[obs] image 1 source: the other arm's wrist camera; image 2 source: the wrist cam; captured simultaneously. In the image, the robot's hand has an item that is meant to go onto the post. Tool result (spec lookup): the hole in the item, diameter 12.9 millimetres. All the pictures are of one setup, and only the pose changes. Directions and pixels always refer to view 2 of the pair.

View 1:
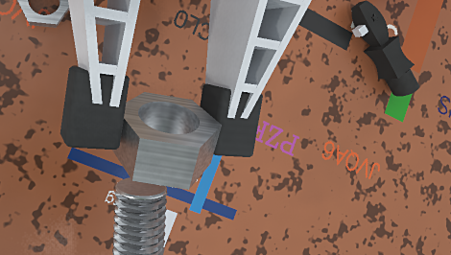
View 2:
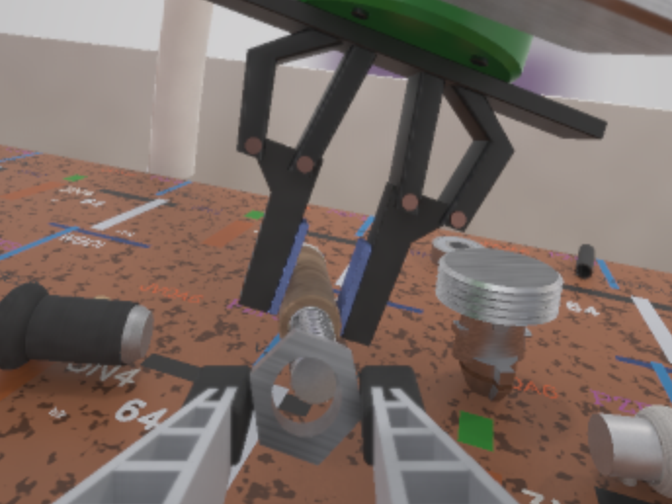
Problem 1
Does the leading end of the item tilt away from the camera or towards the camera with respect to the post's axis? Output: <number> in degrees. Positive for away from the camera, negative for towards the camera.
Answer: +19.8

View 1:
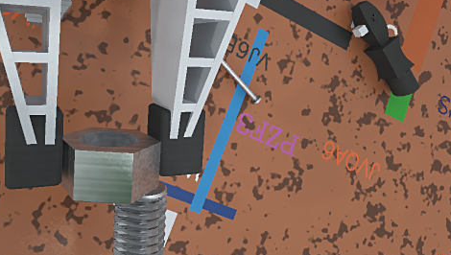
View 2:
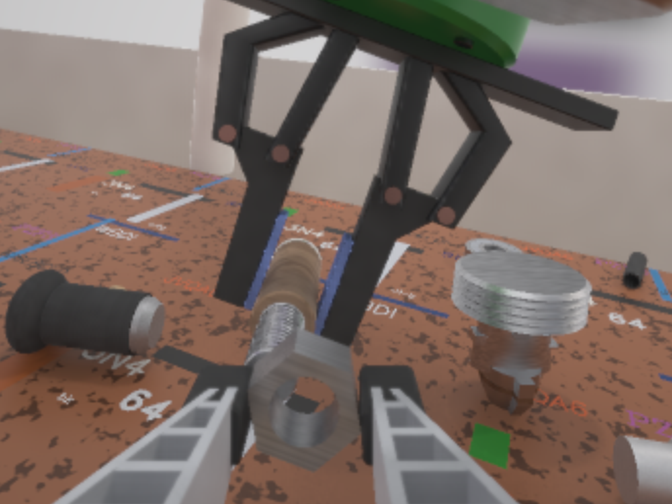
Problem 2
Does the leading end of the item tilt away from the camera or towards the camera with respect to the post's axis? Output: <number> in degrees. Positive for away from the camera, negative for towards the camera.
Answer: +0.1
